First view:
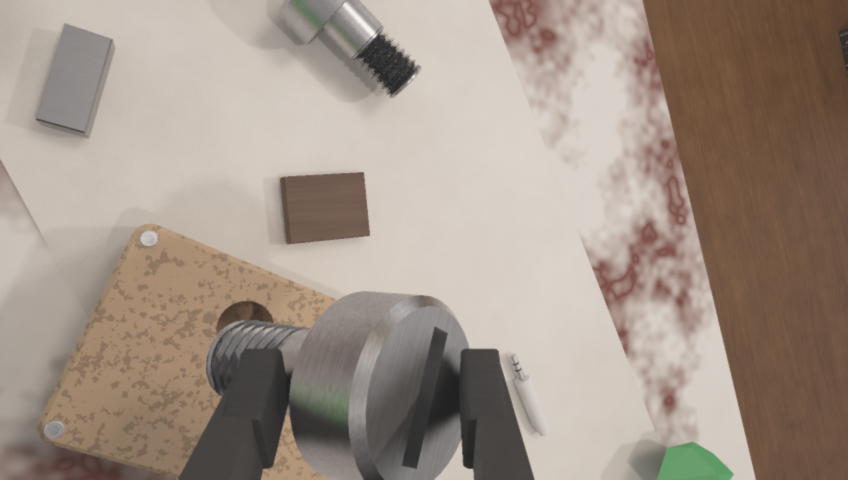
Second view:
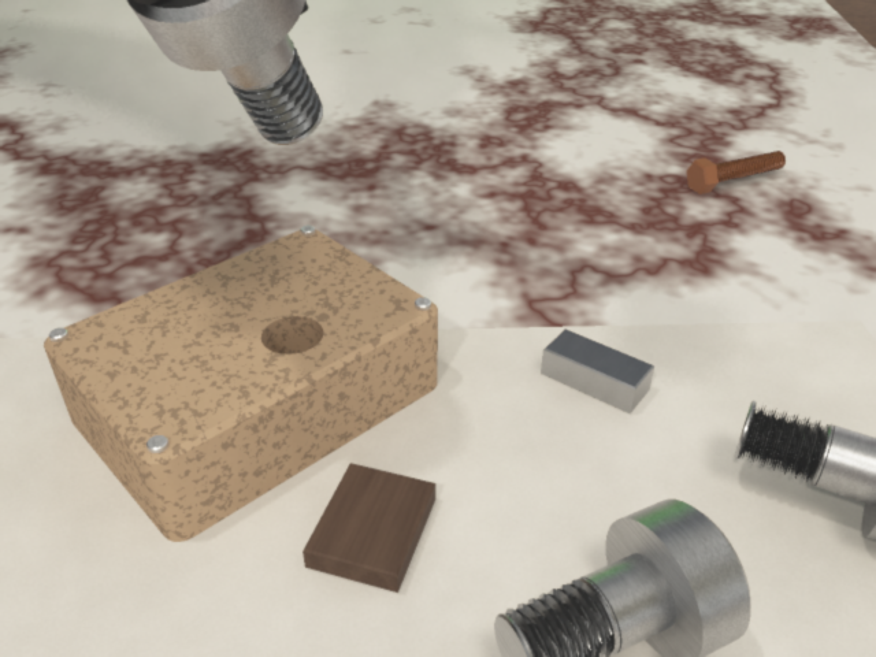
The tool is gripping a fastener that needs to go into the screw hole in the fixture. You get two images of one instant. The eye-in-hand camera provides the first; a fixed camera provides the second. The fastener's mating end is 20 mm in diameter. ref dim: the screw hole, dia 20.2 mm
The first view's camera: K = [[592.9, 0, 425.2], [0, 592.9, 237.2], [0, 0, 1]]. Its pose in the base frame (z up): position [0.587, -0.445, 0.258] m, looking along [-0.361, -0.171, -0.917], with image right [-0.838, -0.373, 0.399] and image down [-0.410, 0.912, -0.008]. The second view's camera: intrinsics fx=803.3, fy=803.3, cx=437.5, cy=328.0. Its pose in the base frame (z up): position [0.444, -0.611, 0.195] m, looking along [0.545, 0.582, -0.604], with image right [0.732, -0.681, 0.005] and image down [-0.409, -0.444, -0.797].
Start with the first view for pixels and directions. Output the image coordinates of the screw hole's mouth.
(245, 328)

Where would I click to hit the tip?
(239, 359)

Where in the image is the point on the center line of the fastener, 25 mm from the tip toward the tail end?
(309, 373)

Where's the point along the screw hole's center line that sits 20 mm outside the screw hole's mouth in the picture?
(252, 336)

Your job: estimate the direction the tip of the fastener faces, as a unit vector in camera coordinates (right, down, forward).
[-0.81, 0.00, 0.59]

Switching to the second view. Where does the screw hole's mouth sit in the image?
(292, 334)

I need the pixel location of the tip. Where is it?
(291, 118)

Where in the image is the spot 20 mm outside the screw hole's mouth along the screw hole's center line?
(285, 283)

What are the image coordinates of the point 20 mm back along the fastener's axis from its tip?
(263, 68)

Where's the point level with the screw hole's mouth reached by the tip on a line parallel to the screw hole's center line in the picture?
(313, 320)

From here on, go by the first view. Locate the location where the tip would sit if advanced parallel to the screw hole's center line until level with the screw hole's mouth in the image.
(217, 323)

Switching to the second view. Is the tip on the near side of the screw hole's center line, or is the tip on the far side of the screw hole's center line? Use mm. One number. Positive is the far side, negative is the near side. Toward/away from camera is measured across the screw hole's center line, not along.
6.7

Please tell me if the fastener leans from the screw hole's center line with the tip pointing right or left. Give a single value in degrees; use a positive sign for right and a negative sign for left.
17

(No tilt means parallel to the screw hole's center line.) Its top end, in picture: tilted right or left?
left

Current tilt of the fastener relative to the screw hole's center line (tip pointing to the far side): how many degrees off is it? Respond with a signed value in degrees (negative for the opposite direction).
25

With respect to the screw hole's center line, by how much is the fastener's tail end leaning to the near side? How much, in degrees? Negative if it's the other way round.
25

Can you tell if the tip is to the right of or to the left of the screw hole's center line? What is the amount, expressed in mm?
7.4 mm right

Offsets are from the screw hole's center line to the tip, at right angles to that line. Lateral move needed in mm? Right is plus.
-7.4 mm

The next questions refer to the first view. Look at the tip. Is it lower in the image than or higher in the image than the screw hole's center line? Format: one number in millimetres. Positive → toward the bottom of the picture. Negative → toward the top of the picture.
-2.3

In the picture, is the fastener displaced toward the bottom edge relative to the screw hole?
No
